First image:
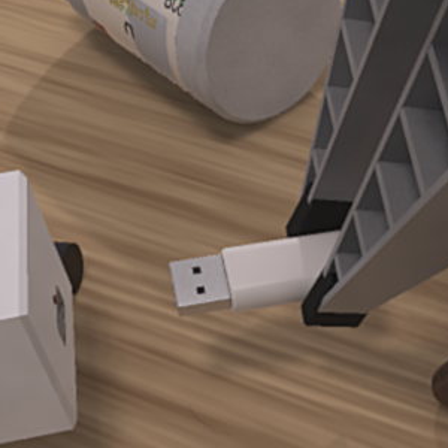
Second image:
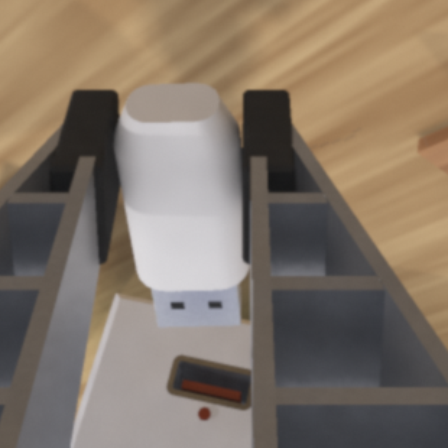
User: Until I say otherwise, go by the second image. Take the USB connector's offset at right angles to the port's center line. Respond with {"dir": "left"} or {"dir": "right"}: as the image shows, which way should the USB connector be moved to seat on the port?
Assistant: {"dir": "right"}
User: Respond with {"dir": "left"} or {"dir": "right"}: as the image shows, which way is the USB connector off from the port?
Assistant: {"dir": "left"}
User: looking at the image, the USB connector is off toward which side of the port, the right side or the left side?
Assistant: the left side
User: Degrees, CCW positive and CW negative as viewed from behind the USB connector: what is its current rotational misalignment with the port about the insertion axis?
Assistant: 12°
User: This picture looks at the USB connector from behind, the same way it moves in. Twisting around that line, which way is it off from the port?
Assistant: Counterclockwise.
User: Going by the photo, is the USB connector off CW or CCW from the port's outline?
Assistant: It's off 12° CCW.
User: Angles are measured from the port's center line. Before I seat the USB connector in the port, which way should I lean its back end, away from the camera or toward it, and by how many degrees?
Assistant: Toward the camera, by 6 degrees.
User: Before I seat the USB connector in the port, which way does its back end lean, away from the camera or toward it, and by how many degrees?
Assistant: Away from the camera, by 6 degrees.
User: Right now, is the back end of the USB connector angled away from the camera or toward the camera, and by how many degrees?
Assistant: Away from the camera, 6 degrees
